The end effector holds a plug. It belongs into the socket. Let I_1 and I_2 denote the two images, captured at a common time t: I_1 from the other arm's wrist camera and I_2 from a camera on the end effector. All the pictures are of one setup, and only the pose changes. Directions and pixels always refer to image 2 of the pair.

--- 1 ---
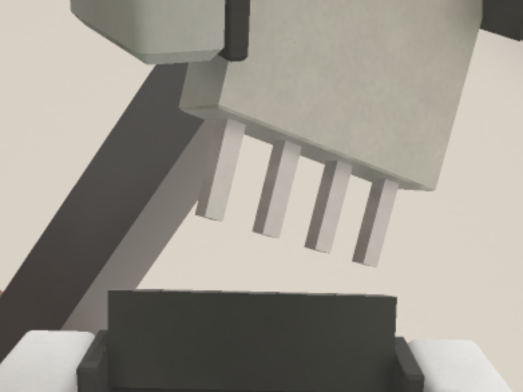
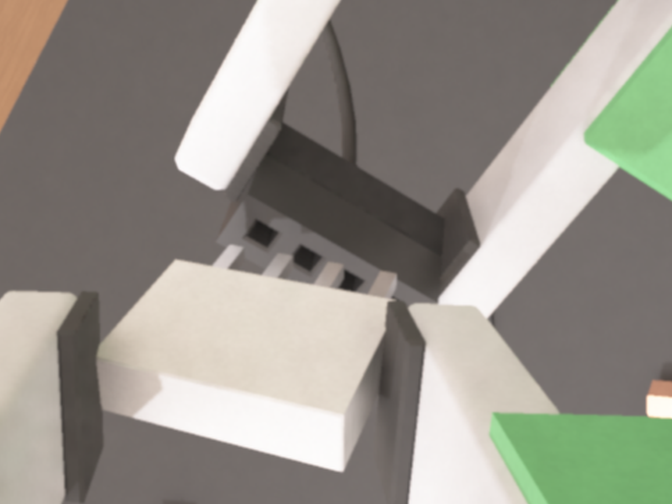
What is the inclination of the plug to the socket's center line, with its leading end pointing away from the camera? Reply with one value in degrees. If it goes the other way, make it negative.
4

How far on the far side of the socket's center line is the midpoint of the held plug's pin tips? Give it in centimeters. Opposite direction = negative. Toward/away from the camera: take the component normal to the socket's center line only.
-0.58

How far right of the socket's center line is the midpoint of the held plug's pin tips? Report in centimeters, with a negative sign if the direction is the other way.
-0.27
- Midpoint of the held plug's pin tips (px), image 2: (310, 265)
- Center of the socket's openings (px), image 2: (327, 272)
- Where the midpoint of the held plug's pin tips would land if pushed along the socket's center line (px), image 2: (316, 240)
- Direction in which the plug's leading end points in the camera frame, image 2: [0.39, -0.57, 0.72]
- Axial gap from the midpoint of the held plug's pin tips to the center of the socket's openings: 0.62 cm

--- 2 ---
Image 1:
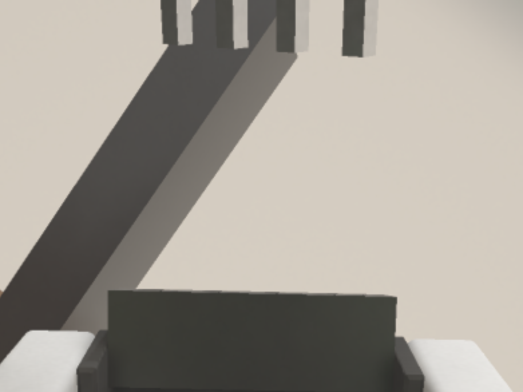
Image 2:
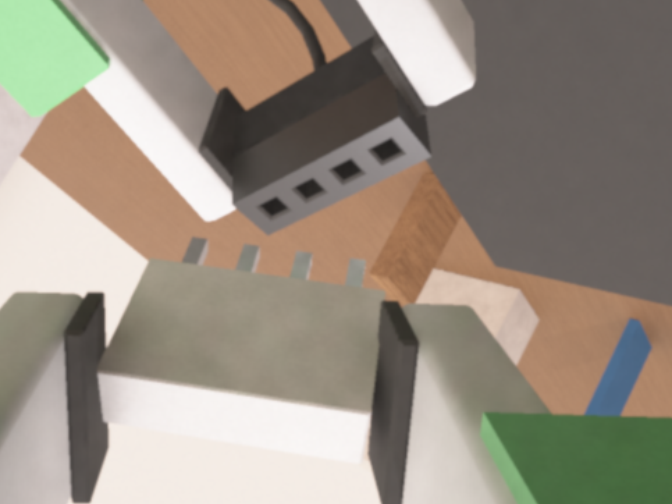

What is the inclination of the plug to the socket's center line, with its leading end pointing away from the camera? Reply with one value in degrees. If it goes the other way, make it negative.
17

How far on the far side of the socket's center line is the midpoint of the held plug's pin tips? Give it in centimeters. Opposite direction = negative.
-1.20

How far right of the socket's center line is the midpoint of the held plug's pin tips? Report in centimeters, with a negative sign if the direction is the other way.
-0.85
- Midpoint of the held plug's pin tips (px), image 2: (277, 254)
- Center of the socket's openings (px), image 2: (328, 181)
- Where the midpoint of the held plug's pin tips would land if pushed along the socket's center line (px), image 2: (277, 133)
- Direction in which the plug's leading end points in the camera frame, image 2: [0.19, -0.64, 0.75]
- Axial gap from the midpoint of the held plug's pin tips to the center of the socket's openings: 2.58 cm

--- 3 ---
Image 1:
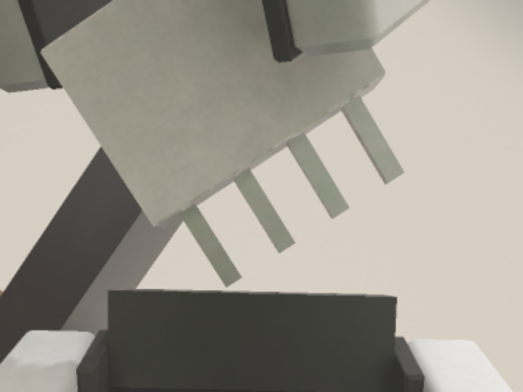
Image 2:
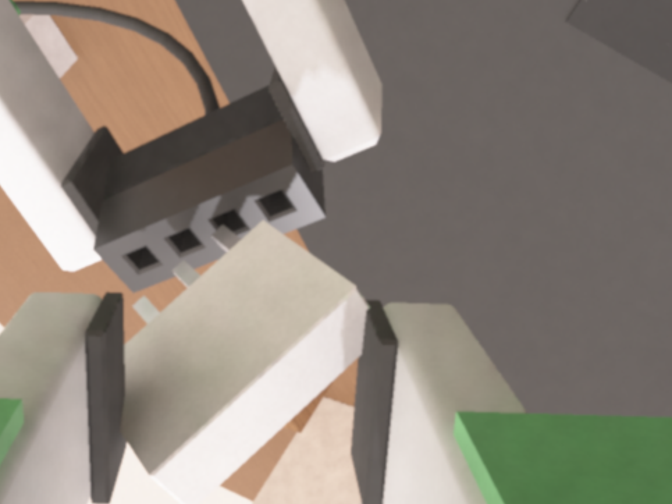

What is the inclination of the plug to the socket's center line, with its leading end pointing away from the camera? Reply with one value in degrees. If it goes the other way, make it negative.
23

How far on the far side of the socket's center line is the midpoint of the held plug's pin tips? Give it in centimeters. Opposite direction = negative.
0.47

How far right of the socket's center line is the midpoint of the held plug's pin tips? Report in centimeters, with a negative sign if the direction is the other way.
-0.59
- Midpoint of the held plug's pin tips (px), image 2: (162, 288)
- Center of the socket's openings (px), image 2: (206, 233)
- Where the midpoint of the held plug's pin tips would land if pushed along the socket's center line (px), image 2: (166, 252)
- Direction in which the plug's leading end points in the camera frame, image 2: [-0.46, -0.44, 0.77]
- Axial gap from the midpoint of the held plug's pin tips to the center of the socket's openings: 0.79 cm

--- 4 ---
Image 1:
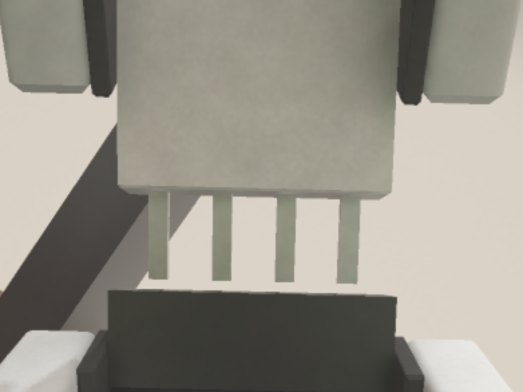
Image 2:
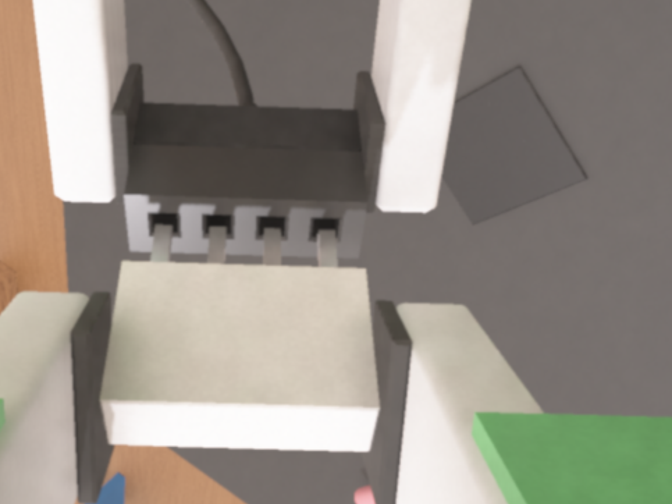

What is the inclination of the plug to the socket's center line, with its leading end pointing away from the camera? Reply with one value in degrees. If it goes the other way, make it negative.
0

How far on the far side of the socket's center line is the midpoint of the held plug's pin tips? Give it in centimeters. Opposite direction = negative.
0.00

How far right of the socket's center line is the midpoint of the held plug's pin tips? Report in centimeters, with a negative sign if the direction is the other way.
0.00
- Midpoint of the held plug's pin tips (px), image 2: (245, 233)
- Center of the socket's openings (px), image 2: (245, 227)
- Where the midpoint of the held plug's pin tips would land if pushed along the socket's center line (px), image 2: (245, 227)
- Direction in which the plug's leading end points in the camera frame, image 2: [0.01, -0.76, 0.65]
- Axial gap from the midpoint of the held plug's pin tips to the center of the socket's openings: 0.14 cm
